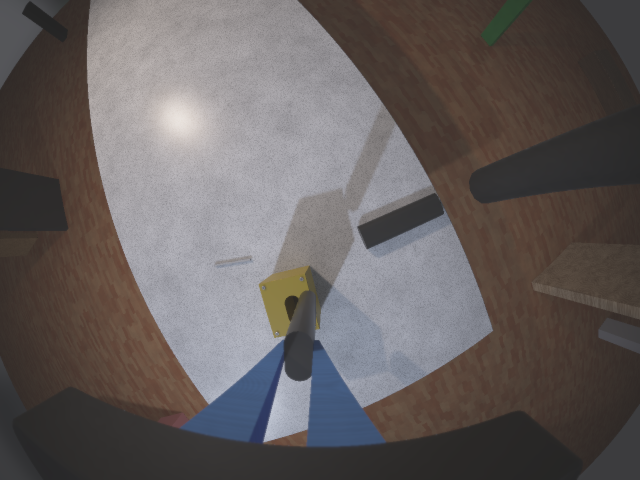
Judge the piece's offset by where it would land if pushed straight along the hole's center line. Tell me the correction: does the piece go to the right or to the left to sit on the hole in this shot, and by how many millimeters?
To the left, 13 millimeters

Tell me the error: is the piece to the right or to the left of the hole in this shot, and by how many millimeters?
To the right, 13 millimeters

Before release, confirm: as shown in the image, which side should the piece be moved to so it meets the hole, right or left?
Left

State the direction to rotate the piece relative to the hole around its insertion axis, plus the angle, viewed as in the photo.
counterclockwise, 14°

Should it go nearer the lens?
No
